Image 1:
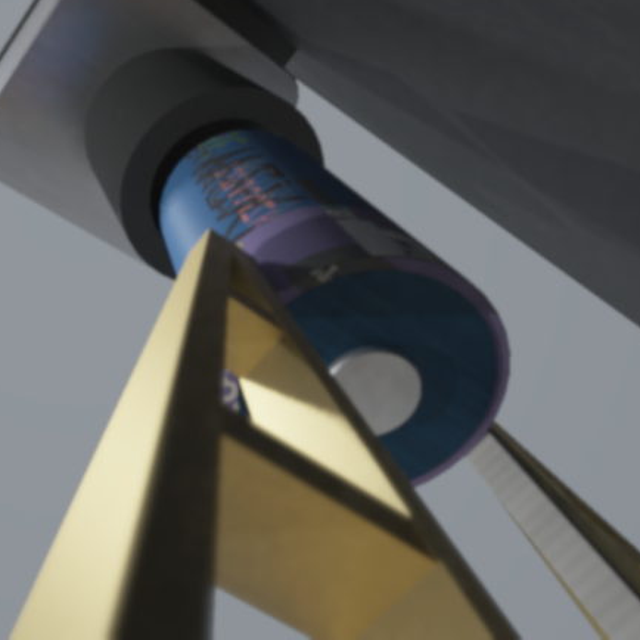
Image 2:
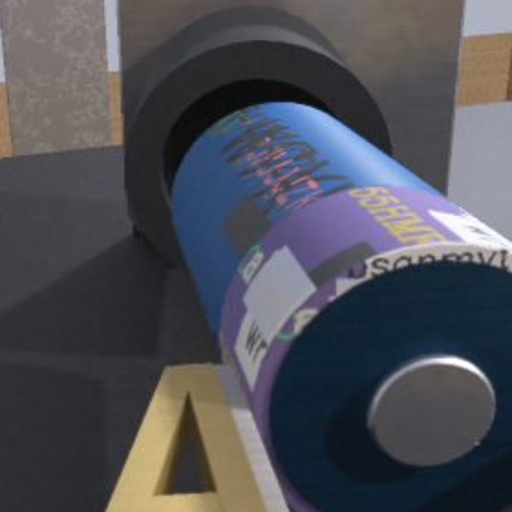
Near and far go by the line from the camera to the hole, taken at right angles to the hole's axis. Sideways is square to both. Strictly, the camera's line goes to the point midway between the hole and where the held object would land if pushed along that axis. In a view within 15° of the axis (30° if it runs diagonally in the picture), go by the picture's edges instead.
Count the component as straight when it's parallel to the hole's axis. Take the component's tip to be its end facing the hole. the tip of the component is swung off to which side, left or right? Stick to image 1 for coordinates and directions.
right
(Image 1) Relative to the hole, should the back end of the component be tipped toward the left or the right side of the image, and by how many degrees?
Toward the right side, 4 degrees
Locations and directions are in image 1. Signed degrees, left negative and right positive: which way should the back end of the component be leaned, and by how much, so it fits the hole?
+4°
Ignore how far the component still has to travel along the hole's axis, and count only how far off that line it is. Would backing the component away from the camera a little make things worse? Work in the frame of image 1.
No
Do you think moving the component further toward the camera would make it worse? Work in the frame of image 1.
Yes
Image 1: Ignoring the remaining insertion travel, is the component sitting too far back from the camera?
No.
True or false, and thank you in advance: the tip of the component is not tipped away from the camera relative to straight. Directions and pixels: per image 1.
False
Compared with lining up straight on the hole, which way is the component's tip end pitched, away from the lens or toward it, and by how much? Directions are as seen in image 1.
Away from the lens, 9°
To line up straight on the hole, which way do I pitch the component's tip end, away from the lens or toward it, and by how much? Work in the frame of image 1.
Toward the lens, 9°
